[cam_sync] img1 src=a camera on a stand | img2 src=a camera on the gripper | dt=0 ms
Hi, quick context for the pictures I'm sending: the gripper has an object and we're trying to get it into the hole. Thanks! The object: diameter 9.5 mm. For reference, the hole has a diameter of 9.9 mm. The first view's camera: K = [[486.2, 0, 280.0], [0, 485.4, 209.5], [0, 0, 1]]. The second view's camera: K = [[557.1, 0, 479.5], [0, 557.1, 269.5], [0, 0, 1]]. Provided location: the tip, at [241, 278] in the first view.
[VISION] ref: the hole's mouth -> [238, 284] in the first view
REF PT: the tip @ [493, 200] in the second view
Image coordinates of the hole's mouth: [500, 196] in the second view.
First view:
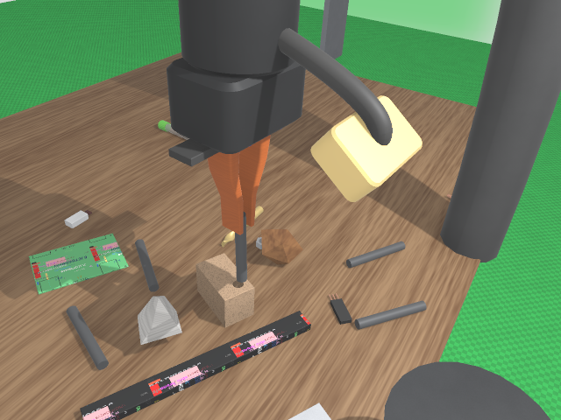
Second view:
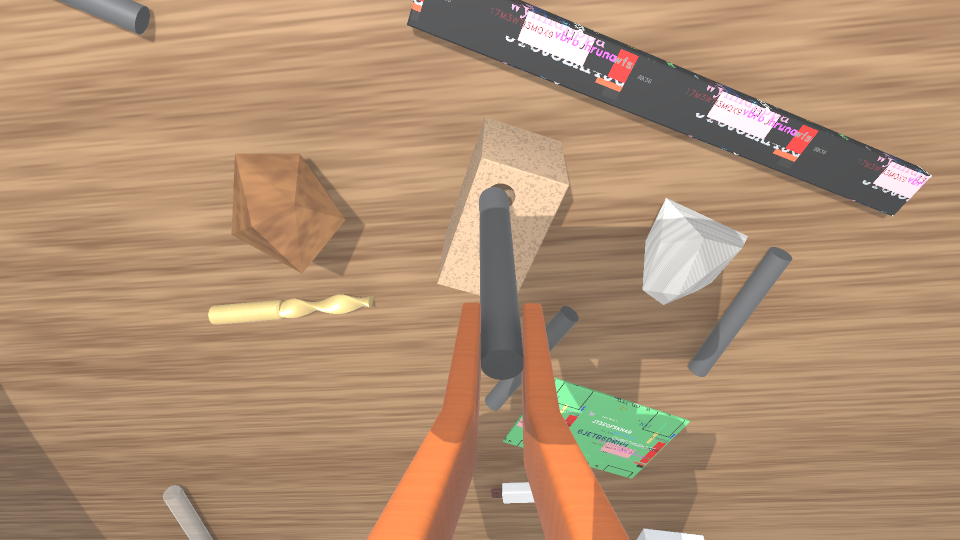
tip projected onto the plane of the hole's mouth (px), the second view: [494, 190]
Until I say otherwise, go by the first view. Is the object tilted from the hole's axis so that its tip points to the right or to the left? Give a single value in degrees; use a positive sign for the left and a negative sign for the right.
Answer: -2
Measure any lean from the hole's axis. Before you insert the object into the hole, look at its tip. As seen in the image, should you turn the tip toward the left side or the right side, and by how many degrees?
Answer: The left side, 2 degrees
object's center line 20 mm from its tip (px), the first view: [241, 262]
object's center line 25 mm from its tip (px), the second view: [496, 243]
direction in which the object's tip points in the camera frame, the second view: [-0.01, -0.60, 0.80]
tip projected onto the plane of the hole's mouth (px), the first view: [241, 283]
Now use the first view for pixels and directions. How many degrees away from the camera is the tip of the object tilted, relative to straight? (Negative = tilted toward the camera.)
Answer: 2°
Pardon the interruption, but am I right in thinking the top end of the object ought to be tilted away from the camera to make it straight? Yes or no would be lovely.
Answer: Yes
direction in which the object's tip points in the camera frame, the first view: [-0.03, 0.79, 0.61]
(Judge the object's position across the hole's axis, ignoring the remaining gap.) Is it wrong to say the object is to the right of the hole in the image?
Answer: No
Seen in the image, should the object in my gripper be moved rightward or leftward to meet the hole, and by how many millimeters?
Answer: Leftward, 3.2 mm
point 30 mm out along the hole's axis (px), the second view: [499, 247]
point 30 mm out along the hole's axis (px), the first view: [238, 258]
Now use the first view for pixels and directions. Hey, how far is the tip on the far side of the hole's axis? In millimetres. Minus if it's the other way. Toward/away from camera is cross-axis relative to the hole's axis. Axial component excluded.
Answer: 0.1
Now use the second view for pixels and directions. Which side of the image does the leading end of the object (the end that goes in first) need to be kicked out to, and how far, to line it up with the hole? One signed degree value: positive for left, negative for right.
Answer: -3°
